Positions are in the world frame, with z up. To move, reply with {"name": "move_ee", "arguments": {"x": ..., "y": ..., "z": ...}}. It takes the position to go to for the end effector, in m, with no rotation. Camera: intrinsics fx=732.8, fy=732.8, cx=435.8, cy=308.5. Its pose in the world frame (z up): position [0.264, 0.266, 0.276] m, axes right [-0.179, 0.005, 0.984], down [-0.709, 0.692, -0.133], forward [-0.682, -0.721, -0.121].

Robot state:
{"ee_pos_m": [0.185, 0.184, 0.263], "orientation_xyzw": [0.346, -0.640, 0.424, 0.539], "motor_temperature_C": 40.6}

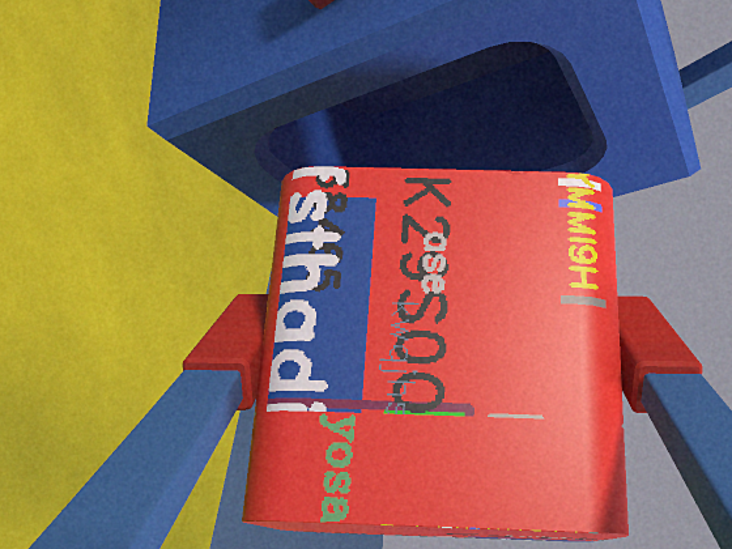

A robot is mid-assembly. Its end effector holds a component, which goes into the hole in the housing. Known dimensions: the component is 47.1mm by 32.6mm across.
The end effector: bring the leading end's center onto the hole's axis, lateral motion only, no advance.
{"name": "move_ee", "arguments": {"x": 0.184, "y": 0.184, "z": 0.262}}
